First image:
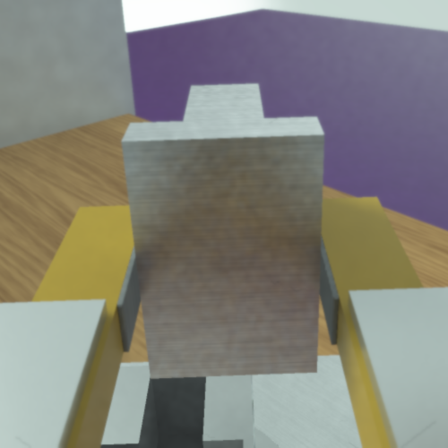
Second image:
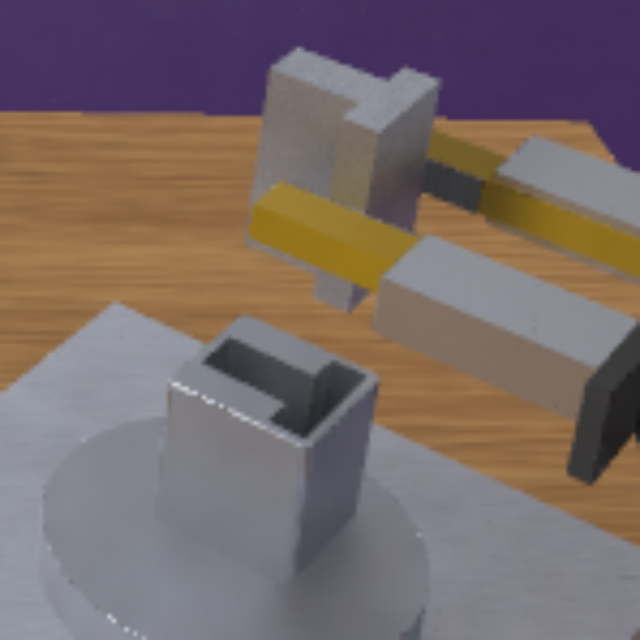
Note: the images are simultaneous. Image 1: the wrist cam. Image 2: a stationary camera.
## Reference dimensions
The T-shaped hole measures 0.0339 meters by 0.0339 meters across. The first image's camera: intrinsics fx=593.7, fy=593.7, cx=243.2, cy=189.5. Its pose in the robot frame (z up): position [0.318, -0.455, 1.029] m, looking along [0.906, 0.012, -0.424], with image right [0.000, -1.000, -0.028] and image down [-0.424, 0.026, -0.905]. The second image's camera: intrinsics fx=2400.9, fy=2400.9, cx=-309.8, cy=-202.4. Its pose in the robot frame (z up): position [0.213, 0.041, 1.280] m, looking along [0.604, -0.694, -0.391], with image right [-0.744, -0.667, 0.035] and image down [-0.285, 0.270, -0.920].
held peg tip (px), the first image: (233, 323)
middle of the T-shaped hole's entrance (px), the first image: (173, 419)
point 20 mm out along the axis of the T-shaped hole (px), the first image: (166, 354)
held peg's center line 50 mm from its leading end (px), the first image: (224, 110)
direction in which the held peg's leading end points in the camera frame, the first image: [0.03, 0.91, 0.42]
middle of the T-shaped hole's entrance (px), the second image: (275, 377)
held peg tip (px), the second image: (317, 257)
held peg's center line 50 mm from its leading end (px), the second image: (346, 83)
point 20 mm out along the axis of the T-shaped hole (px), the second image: (285, 311)
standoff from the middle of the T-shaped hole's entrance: 27.7 mm
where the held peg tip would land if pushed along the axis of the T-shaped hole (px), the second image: (302, 349)
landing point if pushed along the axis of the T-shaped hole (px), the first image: (237, 414)
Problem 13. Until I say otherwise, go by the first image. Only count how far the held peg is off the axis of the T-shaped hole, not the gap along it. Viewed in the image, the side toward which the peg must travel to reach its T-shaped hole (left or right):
Left
